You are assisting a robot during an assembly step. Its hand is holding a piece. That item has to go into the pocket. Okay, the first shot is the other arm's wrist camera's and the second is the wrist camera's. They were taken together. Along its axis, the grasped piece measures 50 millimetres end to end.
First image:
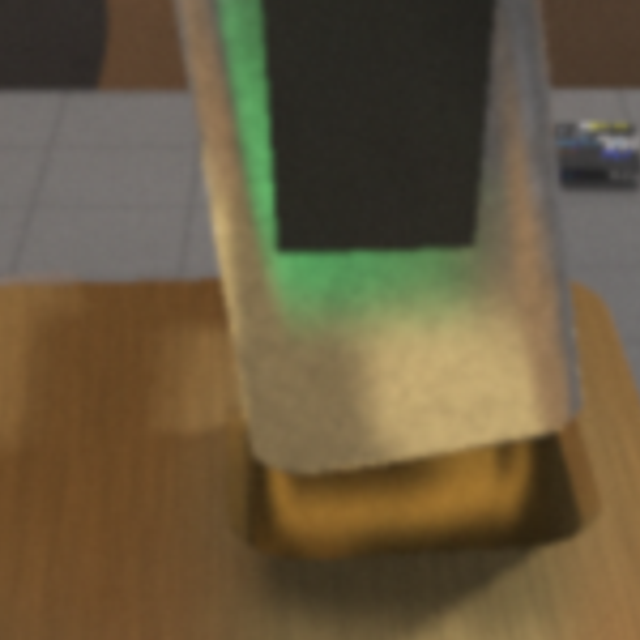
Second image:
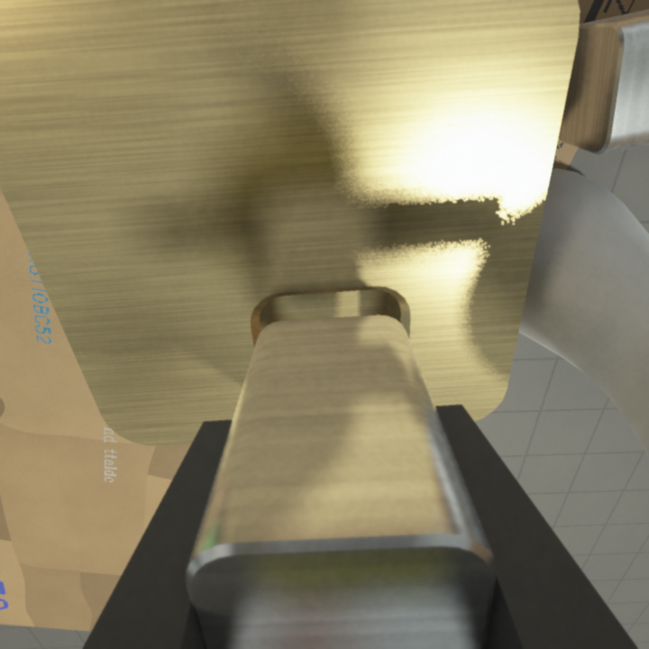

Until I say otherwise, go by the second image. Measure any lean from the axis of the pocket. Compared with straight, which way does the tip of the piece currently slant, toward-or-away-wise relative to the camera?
Away from the camera

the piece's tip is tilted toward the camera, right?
no
